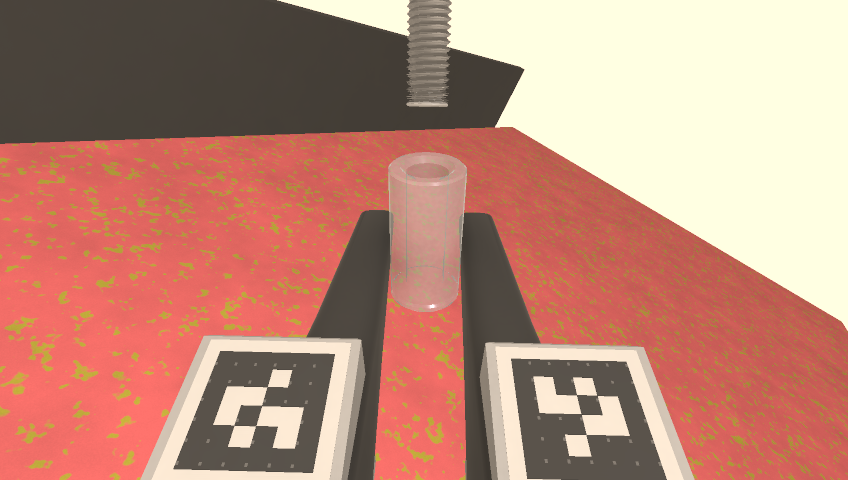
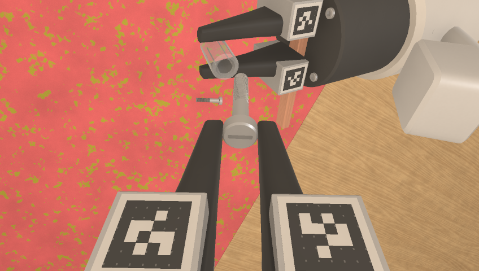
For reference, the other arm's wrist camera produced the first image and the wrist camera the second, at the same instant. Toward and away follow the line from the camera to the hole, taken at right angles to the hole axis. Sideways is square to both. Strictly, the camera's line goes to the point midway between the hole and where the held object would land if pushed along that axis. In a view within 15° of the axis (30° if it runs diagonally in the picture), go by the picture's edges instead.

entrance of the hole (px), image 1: (427, 166)
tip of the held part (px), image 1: (427, 106)
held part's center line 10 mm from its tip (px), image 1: (429, 28)
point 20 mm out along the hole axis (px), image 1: (431, 29)
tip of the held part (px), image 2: (241, 79)
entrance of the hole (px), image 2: (225, 67)
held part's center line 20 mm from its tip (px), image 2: (240, 107)
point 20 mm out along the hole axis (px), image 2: (239, 91)
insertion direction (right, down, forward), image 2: [-0.31, -0.64, 0.70]
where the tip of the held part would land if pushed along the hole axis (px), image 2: (233, 67)
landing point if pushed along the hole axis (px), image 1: (425, 176)
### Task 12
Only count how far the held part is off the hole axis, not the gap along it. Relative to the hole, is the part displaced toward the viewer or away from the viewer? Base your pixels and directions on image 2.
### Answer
Away from the viewer
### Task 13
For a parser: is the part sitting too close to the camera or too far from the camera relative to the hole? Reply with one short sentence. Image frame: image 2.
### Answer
It is too far from the camera.
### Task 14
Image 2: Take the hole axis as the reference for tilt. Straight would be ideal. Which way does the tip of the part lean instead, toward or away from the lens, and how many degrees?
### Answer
Away from the lens, 9°
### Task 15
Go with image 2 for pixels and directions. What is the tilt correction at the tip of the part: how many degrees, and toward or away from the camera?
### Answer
9° toward the camera
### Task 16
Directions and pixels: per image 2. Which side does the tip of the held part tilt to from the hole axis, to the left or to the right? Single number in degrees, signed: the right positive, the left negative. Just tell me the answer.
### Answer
16
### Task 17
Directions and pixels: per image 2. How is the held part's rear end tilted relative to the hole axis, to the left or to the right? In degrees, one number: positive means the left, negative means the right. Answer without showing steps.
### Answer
16
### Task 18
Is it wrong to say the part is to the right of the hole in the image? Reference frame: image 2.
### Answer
No
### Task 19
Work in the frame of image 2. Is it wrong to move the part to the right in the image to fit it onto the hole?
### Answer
Yes
